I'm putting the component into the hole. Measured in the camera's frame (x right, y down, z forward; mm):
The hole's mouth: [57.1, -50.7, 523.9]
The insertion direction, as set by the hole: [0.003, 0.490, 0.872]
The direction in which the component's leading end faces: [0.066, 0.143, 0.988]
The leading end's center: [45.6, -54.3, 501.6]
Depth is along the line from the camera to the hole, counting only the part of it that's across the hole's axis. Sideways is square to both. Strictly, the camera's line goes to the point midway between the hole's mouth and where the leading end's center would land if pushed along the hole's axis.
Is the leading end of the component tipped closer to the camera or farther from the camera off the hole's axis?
farther
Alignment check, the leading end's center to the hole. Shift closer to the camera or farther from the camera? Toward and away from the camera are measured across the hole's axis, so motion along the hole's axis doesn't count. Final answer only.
farther
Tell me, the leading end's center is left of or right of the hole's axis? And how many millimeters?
10.0 mm left
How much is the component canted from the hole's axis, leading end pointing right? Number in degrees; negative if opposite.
0
